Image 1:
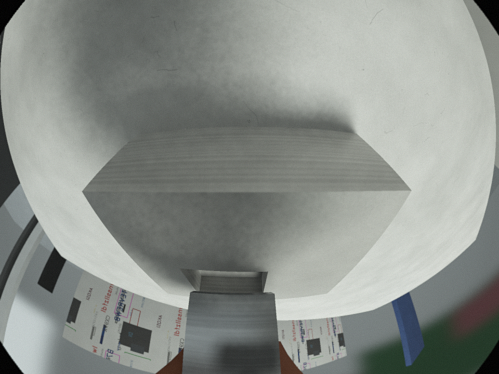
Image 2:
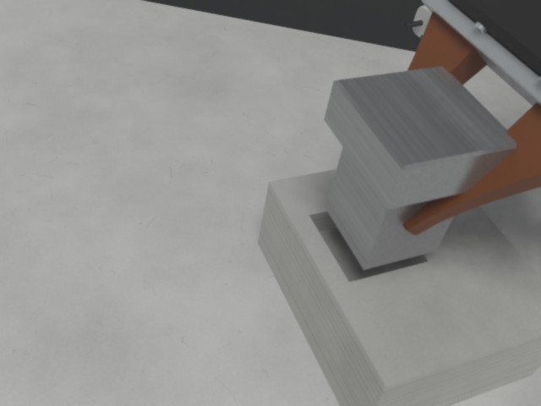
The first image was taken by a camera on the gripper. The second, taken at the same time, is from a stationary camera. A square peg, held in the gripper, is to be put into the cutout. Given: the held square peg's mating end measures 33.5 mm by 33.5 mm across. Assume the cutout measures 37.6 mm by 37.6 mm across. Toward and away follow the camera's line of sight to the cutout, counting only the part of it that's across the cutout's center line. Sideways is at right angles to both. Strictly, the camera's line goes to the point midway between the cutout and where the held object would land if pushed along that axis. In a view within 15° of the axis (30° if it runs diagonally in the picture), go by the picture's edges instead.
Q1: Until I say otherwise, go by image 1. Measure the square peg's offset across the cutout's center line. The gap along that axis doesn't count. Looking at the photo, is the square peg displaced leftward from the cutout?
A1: No
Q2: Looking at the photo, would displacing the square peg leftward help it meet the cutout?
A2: Yes
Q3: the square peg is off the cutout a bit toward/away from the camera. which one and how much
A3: toward, 1.2 mm
